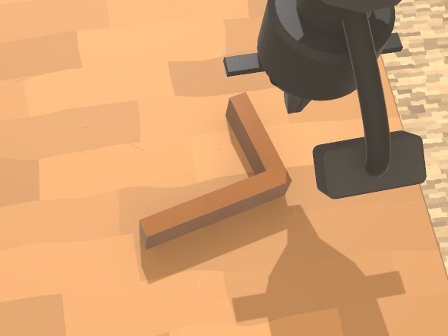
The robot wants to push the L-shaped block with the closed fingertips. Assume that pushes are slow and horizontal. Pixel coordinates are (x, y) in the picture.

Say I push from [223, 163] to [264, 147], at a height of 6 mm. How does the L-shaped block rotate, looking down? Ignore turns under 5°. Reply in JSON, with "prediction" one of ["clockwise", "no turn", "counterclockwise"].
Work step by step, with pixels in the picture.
In the picture, it goes mostly right.
The center of mass is at [228, 181]. Projected to the push's height, it's at [227, 186].
The push's line passes above the center of mass.
Pushing right, above the center of mass, turns it clockwise.
Answer: {"prediction": "clockwise"}
